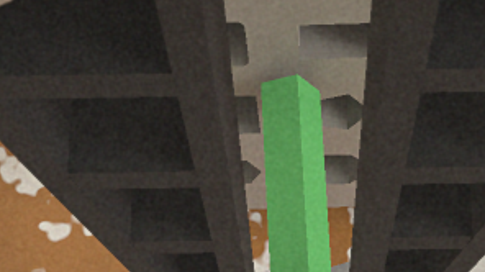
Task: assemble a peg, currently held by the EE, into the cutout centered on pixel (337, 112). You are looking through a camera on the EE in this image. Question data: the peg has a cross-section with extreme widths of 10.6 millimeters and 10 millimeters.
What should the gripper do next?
Tilt the peg's tail end 2° left, pivoting on its leading end. Move the peg 8.8 mm right and 10.0 mm away from the camera. Then slide it straight in.
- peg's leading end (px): (287, 92)
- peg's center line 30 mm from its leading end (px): (296, 253)
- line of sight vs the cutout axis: 58°
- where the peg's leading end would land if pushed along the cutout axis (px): (287, 81)
